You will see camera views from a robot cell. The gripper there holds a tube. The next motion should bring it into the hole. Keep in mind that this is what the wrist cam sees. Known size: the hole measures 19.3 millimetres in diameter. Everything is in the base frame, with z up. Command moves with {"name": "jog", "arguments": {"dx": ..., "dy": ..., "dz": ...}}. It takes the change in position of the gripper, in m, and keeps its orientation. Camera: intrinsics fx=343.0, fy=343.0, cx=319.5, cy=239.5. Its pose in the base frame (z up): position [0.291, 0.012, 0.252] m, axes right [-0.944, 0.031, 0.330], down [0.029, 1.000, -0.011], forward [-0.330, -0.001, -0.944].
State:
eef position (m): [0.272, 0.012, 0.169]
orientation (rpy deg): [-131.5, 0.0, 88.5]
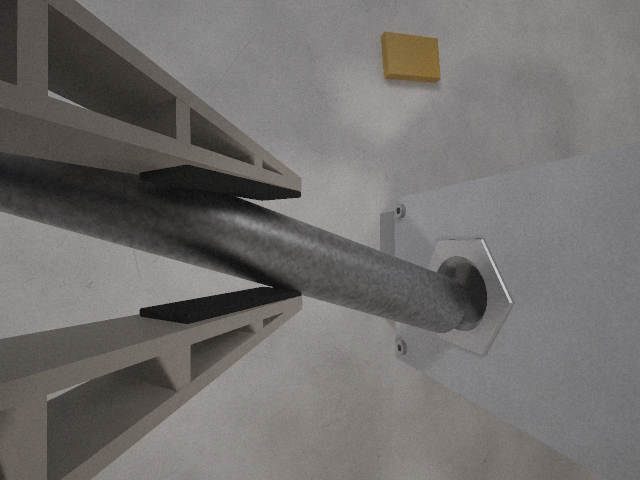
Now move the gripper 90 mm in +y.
{"name": "jog", "arguments": {"dx": 0.000, "dy": 0.090, "dz": 0.000}}

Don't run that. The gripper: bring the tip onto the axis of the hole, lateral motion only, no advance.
{"name": "jog", "arguments": {"dx": 0.000, "dy": -0.004, "dz": 0.003}}
